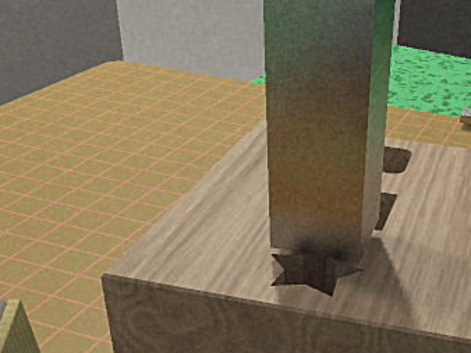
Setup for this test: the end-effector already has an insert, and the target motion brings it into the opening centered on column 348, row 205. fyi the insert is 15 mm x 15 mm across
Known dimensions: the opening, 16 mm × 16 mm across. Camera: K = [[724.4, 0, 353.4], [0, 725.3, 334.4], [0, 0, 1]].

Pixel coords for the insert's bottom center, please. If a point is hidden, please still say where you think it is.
(326, 232)
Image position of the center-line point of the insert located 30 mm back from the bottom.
(331, 51)
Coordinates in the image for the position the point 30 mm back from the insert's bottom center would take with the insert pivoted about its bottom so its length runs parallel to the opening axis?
(333, 48)
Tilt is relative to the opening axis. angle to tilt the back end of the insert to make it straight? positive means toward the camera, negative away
-2°
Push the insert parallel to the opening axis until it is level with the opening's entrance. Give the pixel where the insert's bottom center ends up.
(326, 244)
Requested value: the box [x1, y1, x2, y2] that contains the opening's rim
[296, 182, 398, 230]
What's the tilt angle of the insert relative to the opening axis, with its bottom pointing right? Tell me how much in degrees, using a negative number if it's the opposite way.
+1
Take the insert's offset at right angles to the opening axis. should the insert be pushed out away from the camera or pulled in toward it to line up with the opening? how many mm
pushed out away from the camera, 15 mm
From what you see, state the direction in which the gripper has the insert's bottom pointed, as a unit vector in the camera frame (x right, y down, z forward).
[-0.05, 0.79, 0.62]
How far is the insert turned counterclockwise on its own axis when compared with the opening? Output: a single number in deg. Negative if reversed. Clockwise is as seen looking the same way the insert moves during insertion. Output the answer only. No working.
0
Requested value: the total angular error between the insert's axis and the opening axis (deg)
2°
